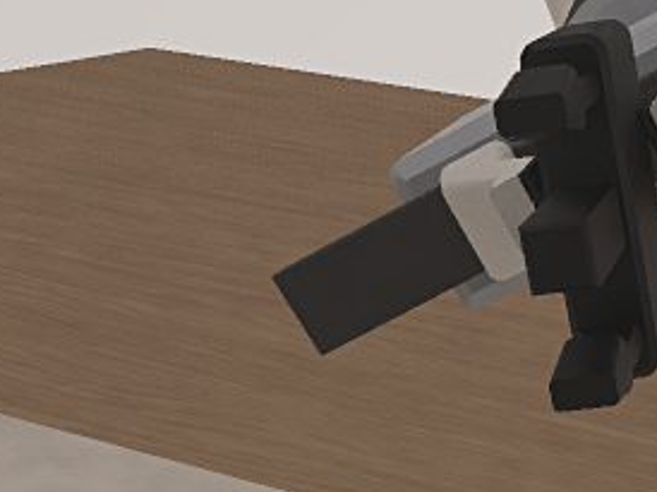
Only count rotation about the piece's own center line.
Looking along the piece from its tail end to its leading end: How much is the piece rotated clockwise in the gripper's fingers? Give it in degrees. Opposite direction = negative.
-19

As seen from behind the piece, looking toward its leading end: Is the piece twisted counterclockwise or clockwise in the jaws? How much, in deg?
counterclockwise, 19°
